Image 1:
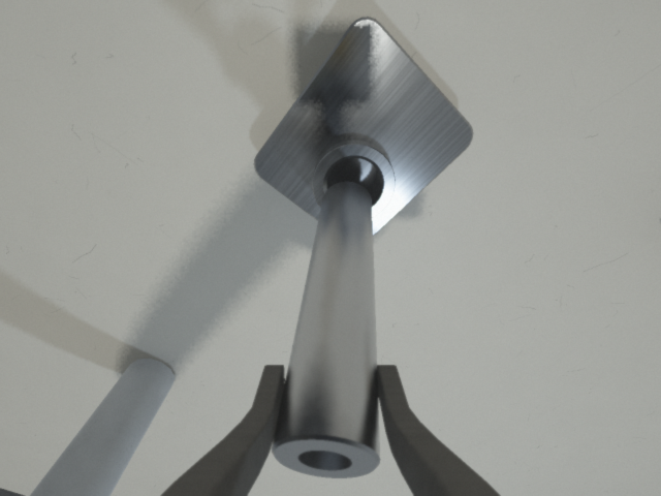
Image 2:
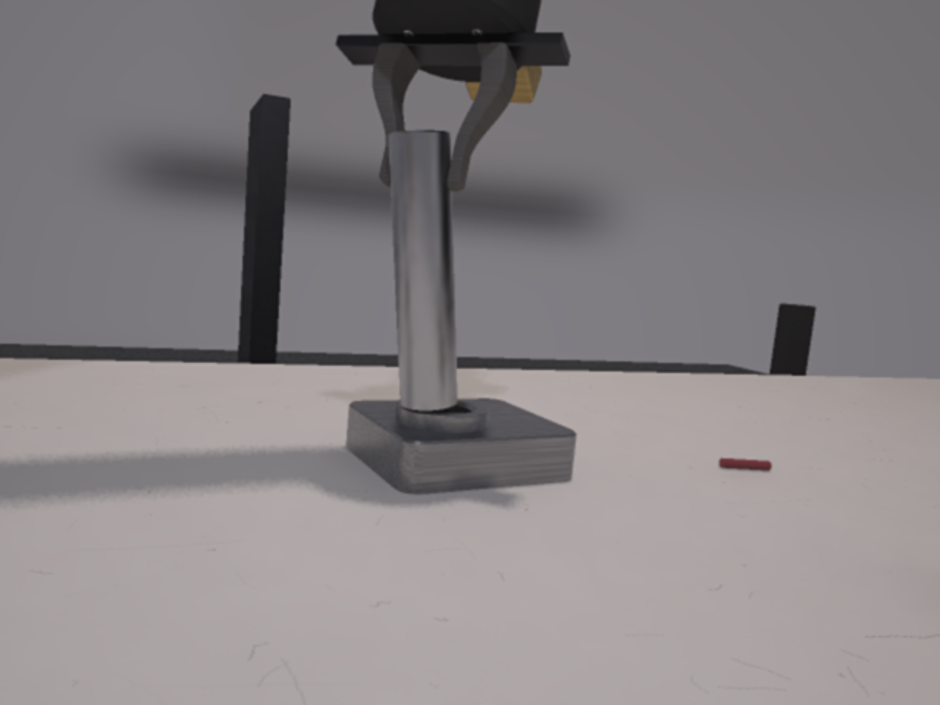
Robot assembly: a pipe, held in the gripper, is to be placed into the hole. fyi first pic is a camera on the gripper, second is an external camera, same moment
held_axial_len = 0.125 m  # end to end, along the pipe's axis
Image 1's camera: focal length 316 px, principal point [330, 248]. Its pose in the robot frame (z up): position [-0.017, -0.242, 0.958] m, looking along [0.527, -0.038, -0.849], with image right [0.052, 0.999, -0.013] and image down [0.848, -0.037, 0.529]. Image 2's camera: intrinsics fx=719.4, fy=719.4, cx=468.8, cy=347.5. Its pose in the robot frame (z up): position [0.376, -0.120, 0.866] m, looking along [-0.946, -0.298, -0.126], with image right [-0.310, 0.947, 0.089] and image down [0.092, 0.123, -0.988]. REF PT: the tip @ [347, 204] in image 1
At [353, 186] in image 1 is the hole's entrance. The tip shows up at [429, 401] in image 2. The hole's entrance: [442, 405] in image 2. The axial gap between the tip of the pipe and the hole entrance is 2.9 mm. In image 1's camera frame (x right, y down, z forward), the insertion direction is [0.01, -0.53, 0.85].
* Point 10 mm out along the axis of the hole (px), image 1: [354, 193]
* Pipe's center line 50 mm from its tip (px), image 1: [341, 263]
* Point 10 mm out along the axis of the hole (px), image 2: [444, 385]
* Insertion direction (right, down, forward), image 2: [-0.09, 0.99, 0.13]
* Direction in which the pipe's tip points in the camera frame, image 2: [0.02, 0.98, 0.21]
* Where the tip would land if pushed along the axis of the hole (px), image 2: [428, 407]
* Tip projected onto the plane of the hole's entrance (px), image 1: [346, 201]
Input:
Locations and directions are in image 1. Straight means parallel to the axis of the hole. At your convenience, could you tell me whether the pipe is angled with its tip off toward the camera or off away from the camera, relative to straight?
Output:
Toward
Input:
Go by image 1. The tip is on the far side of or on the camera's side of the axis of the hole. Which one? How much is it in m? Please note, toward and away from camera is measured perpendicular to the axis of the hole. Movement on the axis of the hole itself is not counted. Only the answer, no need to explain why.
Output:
Far side, 0.009 m
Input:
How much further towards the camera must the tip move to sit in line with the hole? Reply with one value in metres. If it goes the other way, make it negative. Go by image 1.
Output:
0.009
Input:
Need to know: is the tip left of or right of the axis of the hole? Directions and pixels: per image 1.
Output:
Left
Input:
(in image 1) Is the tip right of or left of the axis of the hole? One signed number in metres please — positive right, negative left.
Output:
-0.005
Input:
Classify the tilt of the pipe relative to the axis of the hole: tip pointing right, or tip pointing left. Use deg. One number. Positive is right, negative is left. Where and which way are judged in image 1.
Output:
5.0
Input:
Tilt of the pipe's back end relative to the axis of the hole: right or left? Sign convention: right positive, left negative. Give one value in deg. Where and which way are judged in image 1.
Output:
-5.0
